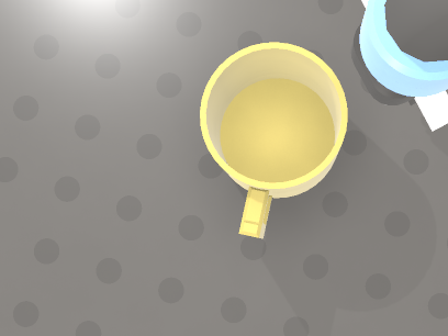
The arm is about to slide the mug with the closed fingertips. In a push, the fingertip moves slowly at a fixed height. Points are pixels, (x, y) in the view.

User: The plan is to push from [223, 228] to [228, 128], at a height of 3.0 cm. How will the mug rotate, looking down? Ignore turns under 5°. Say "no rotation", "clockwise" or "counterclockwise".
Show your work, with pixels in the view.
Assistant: In the view, it goes mostly up.
The center of mass is at [274, 137].
The push's line passes left of the center of mass.
Pushing up, left of the center of mass, turns it clockwise.
Answer: clockwise
